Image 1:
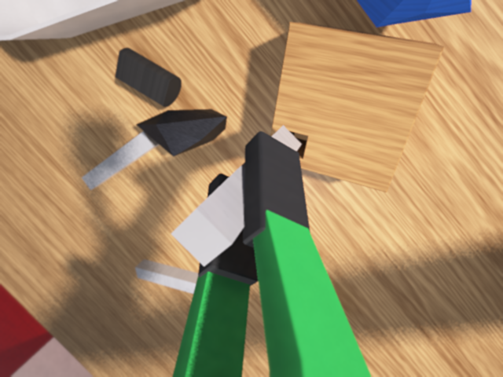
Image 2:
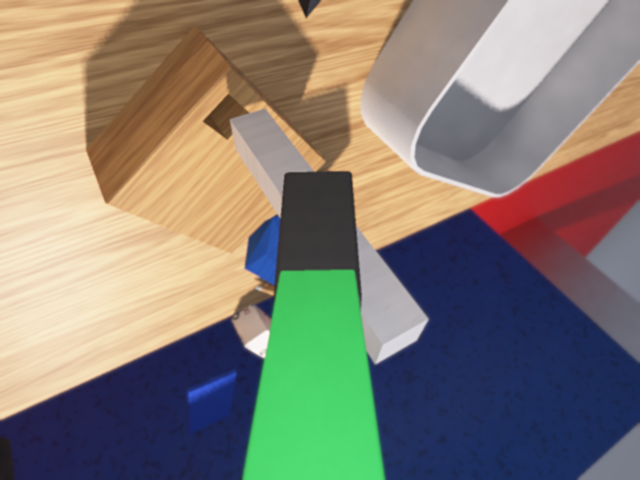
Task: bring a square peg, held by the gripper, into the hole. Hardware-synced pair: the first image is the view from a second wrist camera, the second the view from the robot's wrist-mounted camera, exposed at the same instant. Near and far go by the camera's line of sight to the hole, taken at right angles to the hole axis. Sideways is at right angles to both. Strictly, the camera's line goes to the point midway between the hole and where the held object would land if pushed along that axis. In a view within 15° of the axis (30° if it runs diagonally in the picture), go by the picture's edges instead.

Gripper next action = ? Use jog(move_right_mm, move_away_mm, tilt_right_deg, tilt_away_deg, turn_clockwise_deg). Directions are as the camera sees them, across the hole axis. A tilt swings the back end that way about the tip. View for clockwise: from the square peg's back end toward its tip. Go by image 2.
jog(-4.0, -2.2, 2, -2, -34)
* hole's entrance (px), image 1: x=293, y=144
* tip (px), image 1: x=283, y=143
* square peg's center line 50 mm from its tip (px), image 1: x=251, y=179
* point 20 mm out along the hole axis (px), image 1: x=283, y=156
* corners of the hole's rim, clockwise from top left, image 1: x=284, y=129, x=308, y=135, x=303, y=159, x=279, y=152
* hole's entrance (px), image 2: x=227, y=117
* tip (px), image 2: x=250, y=129
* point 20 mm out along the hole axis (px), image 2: x=250, y=148
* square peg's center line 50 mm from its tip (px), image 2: x=317, y=224
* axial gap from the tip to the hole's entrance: 9.7 mm
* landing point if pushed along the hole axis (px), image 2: x=239, y=115
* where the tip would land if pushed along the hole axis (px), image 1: x=288, y=137
